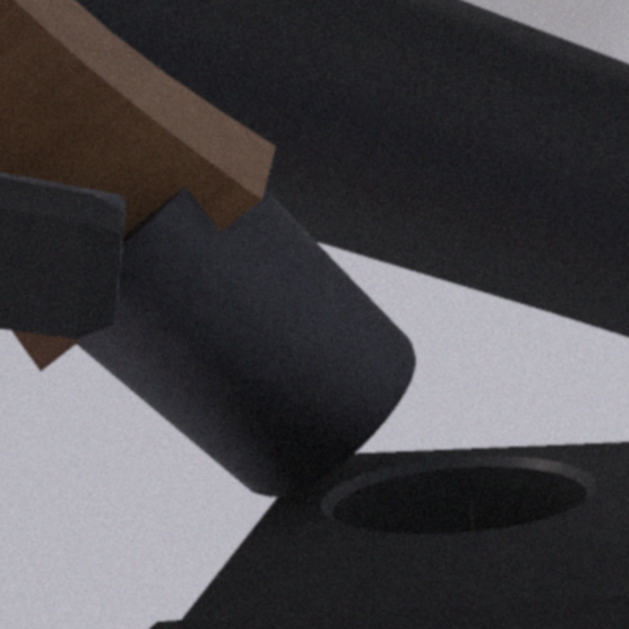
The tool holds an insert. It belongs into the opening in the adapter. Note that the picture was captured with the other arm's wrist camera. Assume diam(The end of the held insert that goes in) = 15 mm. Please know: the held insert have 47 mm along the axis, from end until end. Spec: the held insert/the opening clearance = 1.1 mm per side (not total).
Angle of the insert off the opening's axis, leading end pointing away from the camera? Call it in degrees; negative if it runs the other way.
+14
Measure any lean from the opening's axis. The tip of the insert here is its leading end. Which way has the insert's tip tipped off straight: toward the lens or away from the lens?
Away from the lens, by 14°.
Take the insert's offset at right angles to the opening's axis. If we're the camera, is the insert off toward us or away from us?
away from us
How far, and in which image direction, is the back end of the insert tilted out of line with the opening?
37° to the left
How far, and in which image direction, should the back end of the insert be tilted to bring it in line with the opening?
37° to the right
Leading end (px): [336, 418]
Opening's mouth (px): [461, 491]
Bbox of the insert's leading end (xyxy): [258, 344, 415, 497]
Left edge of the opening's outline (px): [331, 502]
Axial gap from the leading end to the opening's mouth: 4.6 mm
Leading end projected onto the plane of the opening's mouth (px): [344, 481]
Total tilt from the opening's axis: 39°
